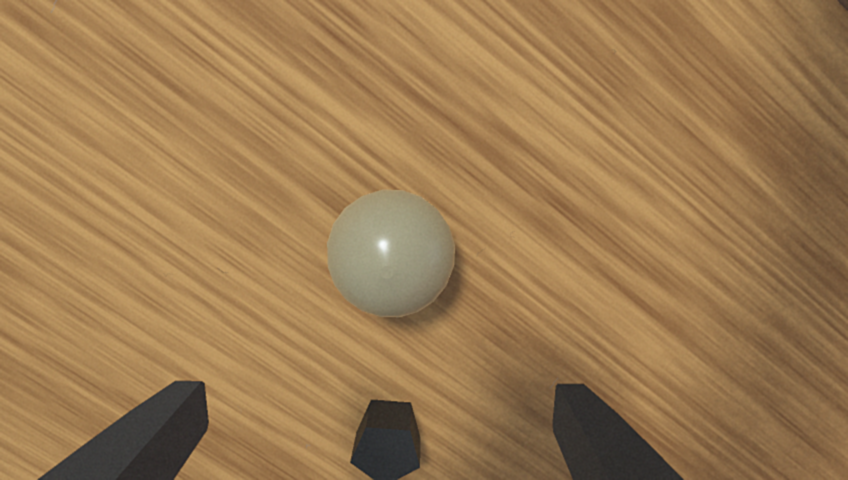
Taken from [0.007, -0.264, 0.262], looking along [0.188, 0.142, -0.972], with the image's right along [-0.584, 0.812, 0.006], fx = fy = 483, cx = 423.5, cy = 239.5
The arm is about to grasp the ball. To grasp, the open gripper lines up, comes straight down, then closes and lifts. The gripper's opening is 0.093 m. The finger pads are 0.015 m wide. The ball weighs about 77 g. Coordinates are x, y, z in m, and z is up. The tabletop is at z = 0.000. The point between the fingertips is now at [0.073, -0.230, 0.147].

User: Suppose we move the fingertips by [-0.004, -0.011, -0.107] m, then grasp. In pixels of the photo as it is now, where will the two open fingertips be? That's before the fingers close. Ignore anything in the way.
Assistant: [286, 258] and [480, 260]

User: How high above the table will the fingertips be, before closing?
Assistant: 0.040 m

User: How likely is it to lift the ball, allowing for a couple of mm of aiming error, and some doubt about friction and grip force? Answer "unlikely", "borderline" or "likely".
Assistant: likely

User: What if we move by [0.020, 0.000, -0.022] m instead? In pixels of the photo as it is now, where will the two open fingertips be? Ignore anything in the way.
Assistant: [206, 408] and [496, 410]

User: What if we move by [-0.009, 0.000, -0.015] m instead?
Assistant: [242, 353] and [559, 356]

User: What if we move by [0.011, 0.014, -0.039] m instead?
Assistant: [274, 384] and [536, 386]

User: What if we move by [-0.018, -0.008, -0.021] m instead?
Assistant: [242, 308] and [552, 310]

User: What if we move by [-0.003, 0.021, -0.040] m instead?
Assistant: [311, 363] and [574, 365]

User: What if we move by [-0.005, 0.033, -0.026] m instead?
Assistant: [336, 397] and [619, 399]

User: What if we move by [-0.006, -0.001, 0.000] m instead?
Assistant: [213, 383] and [564, 385]
